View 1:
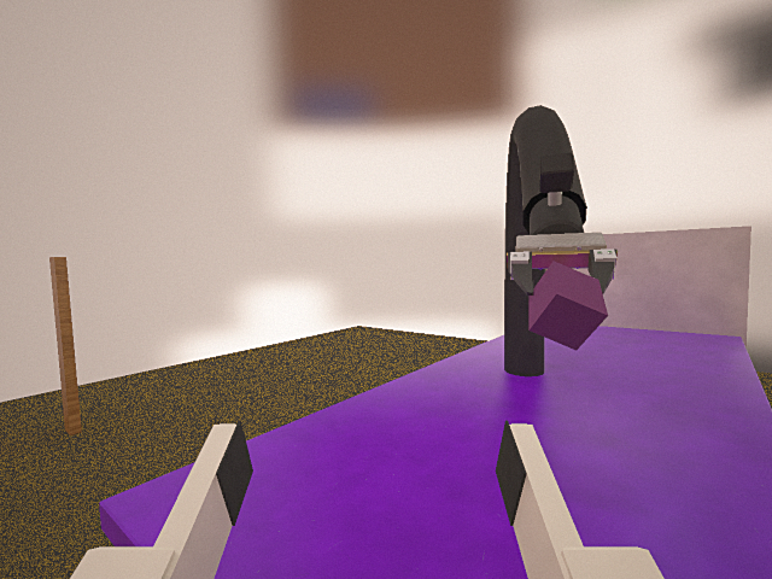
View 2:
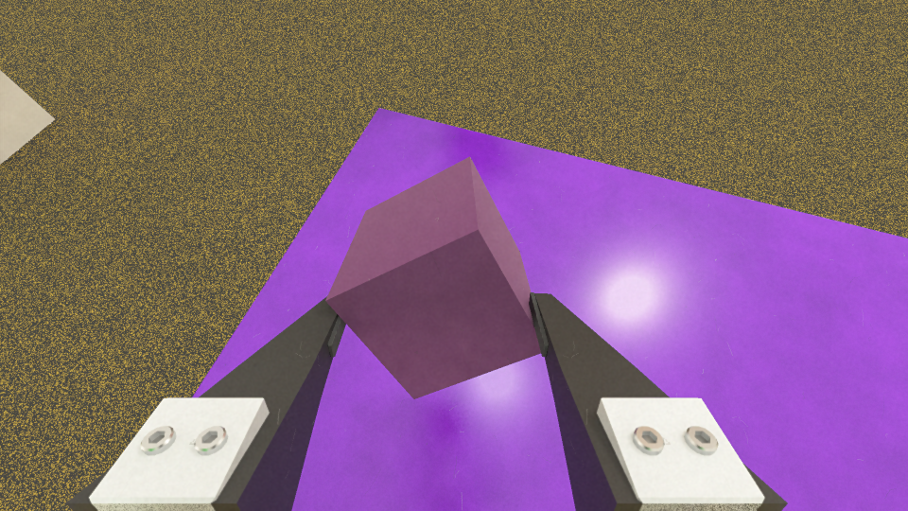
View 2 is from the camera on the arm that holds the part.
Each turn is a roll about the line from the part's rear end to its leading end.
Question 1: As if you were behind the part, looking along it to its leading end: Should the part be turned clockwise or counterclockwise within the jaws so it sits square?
clockwise

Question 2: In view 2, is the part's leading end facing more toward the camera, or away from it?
away
